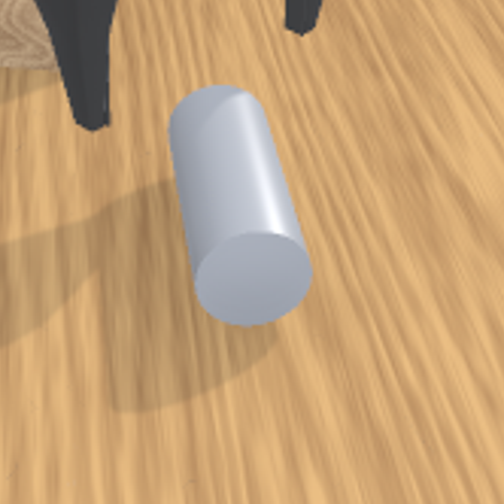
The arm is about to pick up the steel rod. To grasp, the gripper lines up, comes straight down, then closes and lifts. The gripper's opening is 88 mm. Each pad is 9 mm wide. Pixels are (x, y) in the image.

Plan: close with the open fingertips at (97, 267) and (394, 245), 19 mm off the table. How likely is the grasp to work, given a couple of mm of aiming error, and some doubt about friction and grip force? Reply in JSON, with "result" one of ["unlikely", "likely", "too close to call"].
{"result": "too close to call"}
